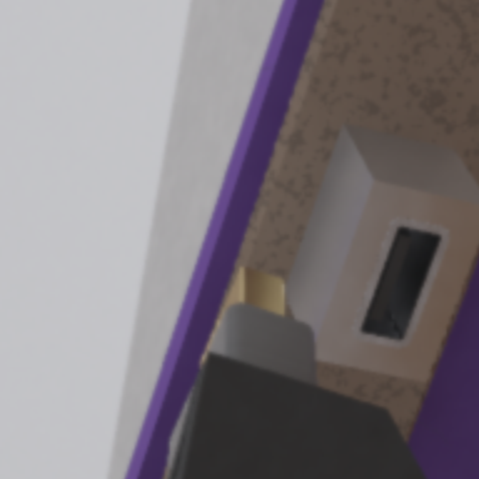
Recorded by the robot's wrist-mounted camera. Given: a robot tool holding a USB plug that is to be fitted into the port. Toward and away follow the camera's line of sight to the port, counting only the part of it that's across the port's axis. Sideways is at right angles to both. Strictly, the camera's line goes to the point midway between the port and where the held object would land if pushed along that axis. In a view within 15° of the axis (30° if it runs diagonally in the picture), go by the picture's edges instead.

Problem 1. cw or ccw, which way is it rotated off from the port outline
cw

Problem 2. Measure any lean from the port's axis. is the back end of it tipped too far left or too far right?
left

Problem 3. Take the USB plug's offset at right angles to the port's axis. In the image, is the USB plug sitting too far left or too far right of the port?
Left

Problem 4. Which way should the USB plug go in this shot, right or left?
It should go right.
